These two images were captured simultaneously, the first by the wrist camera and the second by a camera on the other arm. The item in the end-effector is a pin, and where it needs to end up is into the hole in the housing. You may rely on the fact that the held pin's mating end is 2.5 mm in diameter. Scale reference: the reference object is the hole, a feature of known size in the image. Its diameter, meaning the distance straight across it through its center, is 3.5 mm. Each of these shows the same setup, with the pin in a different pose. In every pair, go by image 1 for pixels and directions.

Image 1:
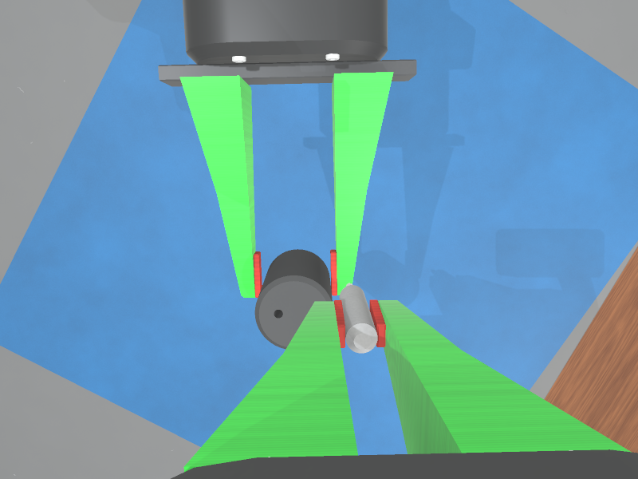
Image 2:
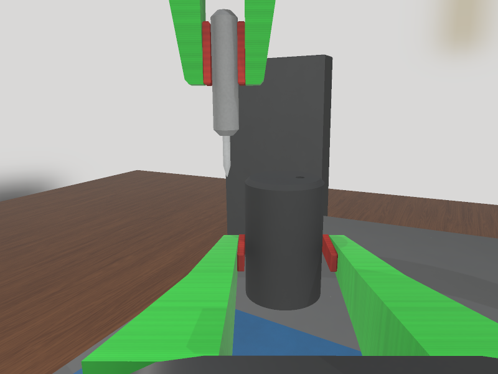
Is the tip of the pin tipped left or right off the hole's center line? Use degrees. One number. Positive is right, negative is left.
0
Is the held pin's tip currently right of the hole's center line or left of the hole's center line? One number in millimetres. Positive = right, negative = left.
26.3
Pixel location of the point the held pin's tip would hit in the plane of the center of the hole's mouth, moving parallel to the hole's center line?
(348, 281)
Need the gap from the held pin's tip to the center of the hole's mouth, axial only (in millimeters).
2.8

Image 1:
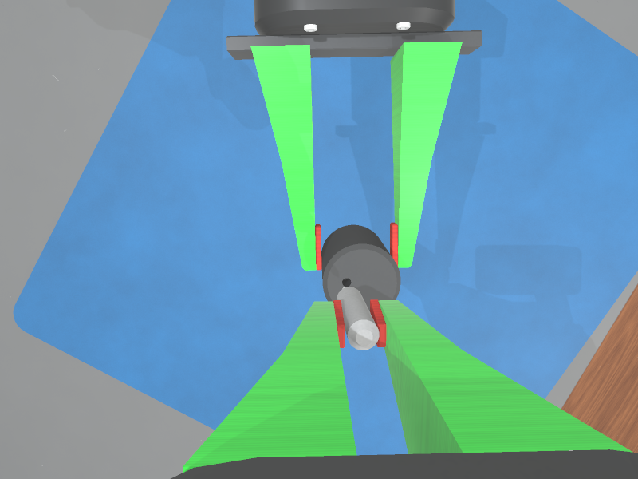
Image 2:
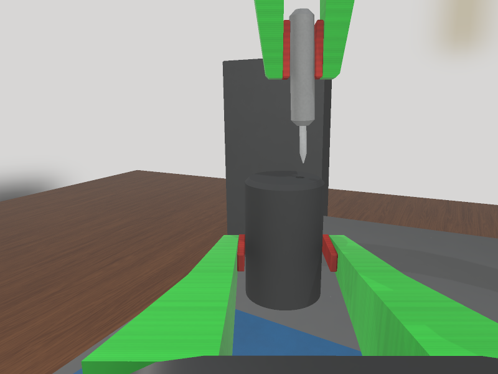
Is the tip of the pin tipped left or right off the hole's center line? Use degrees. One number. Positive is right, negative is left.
-3
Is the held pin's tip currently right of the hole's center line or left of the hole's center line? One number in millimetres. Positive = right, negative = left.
-1.1
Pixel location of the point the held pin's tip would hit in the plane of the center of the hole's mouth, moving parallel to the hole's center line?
(343, 283)
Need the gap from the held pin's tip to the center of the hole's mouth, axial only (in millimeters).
5.4

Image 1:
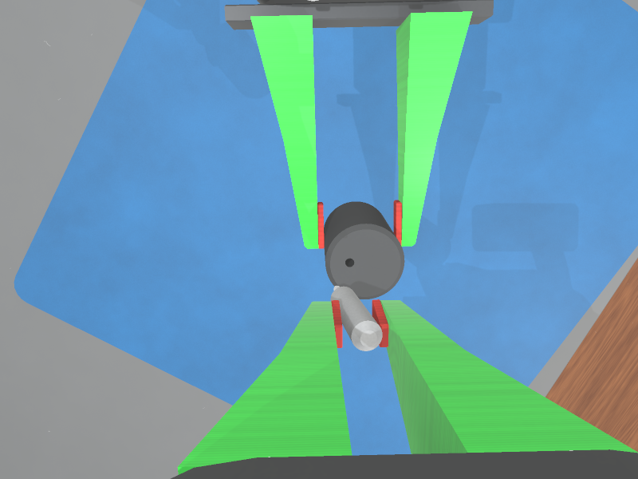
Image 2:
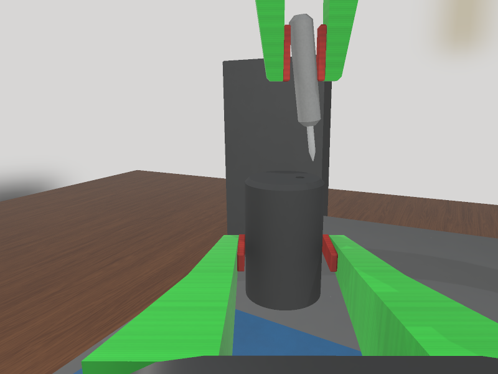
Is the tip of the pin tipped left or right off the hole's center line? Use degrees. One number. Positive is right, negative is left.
-8
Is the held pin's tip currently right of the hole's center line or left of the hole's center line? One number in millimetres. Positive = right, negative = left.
-6.8
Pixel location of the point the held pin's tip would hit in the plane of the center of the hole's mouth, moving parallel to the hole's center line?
(334, 281)
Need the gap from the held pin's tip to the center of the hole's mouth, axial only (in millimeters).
5.1

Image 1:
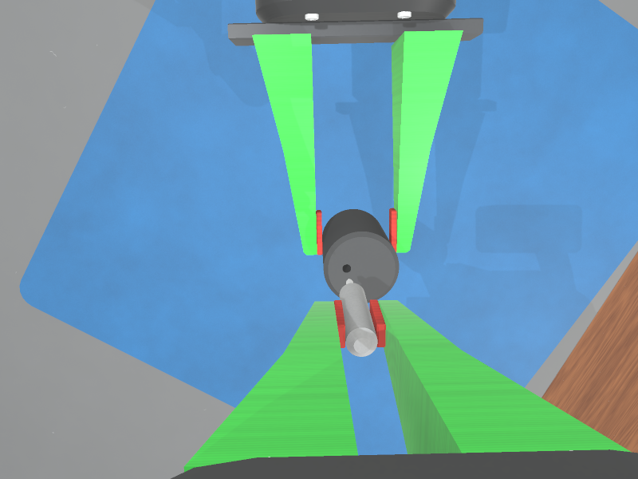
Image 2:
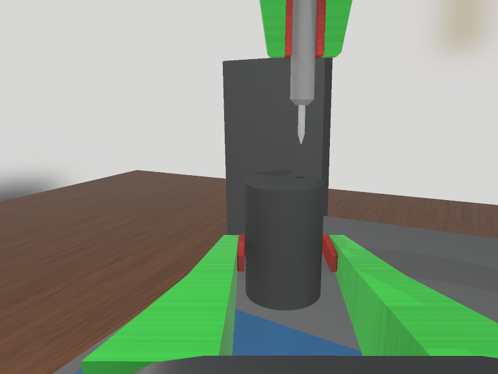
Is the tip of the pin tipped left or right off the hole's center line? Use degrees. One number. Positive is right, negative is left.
0
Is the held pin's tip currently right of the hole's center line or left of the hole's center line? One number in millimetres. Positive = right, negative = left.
0.0
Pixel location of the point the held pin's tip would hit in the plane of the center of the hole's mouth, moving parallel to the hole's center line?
(346, 268)
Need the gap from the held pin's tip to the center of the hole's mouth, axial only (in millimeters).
12.6
